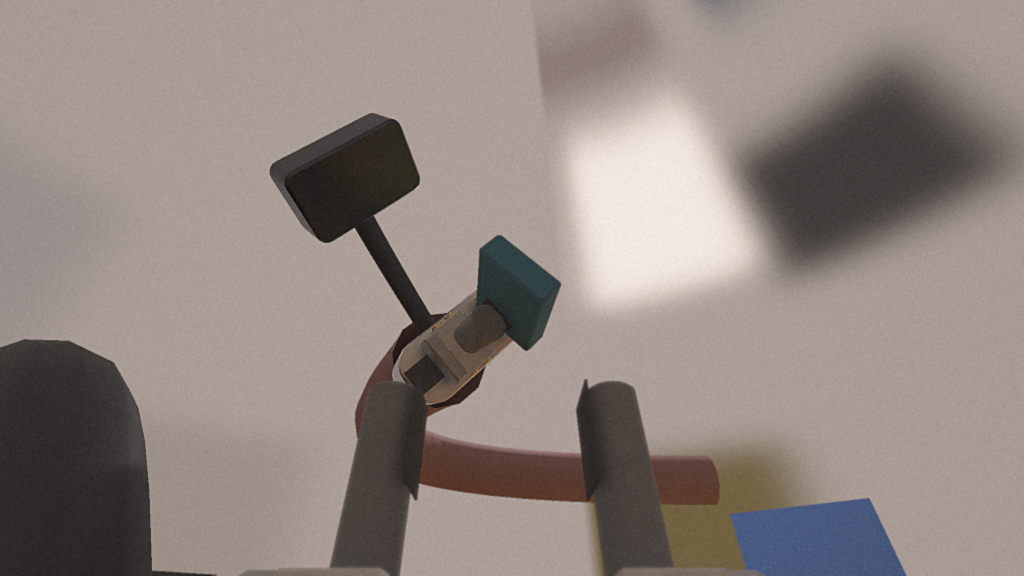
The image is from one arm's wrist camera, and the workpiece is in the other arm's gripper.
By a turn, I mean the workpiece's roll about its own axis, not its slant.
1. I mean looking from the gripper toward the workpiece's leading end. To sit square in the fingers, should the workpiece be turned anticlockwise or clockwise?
anticlockwise
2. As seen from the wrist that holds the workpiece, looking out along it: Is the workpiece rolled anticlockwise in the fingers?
no
